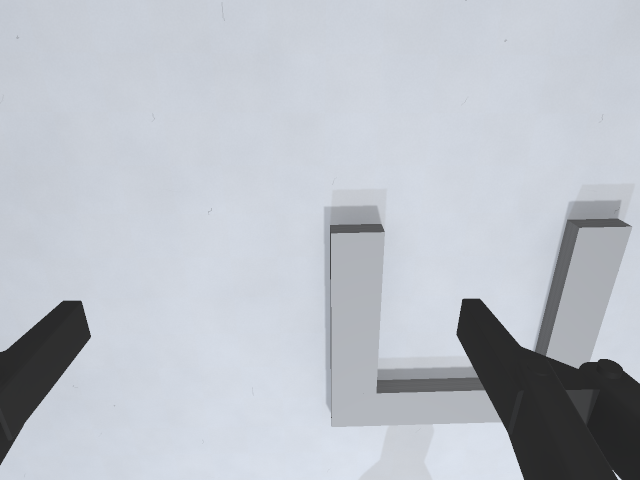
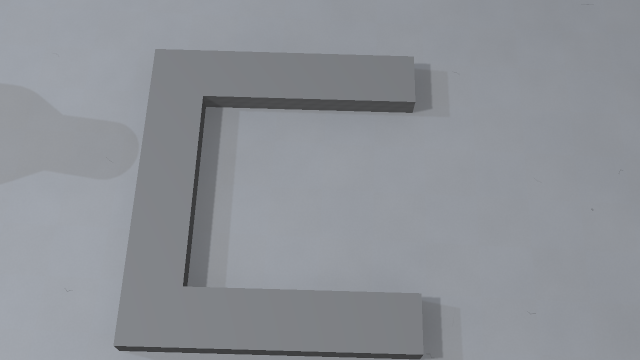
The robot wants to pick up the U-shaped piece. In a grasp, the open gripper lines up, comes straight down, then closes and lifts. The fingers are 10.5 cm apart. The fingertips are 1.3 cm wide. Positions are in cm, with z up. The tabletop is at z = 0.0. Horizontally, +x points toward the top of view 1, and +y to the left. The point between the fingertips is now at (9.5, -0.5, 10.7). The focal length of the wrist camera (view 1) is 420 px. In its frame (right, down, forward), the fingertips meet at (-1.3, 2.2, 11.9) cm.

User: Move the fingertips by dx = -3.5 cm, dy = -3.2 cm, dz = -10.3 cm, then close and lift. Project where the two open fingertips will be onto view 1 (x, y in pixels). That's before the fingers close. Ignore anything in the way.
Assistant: (254, 260) and (448, 260)

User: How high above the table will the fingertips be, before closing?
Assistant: 0.5 cm

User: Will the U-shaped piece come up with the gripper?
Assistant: Yes

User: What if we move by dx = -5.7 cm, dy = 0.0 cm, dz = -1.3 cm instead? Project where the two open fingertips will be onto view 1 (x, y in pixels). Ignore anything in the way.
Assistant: (139, 429) and (427, 426)

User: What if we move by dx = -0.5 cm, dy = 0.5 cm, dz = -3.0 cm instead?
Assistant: (116, 282) and (416, 280)
